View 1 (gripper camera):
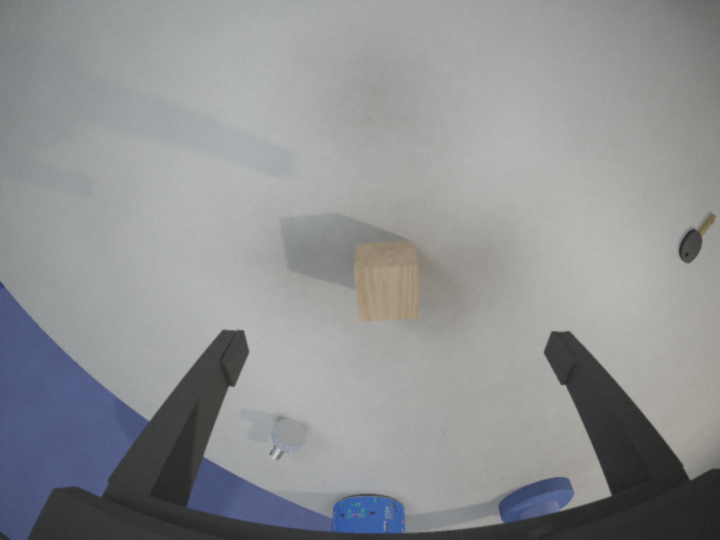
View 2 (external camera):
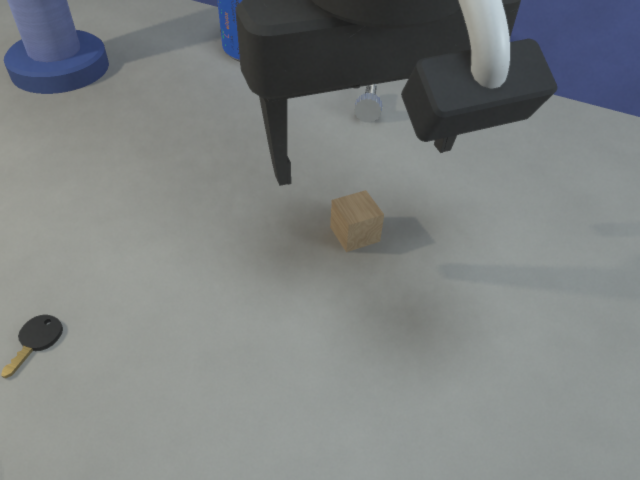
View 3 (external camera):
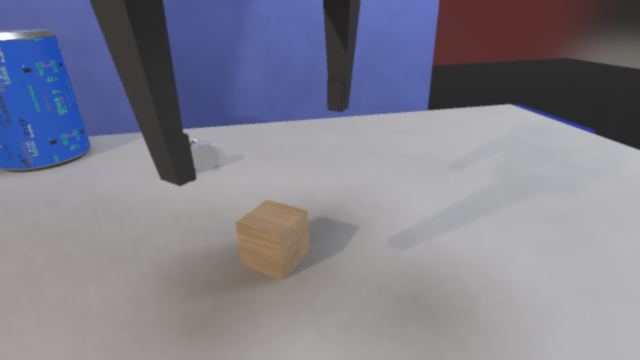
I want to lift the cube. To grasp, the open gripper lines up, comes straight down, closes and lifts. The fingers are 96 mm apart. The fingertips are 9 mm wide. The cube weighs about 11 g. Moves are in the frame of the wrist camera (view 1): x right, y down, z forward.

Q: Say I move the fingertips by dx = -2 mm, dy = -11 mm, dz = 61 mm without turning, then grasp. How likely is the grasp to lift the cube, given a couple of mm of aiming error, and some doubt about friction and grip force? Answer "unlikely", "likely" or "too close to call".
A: likely

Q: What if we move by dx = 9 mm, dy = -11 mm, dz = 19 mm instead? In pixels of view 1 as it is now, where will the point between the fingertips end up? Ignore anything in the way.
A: (420, 302)

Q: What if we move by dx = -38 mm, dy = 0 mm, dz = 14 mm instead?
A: (286, 336)

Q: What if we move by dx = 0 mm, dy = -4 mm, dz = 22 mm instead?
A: (395, 320)

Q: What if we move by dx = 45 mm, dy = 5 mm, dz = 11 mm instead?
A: (523, 348)
